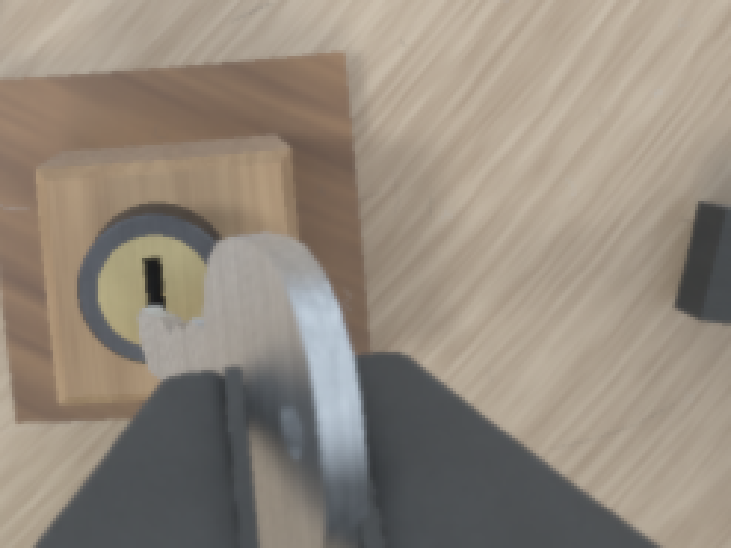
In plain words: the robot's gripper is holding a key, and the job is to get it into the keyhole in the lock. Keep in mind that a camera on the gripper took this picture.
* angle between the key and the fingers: 38°
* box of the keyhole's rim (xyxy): [142, 256, 167, 326]

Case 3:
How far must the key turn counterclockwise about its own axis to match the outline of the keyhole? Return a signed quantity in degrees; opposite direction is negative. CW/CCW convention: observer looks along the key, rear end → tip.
0
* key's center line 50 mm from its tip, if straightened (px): [110, 501]
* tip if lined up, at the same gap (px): [147, 327]
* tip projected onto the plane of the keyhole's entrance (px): [155, 291]
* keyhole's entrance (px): [155, 291]
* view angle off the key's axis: 15°
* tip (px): [147, 326]

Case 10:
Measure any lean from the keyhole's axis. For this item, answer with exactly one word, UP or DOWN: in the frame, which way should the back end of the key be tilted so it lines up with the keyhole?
DOWN

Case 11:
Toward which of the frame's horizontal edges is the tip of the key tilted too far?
Toward the bottom edge
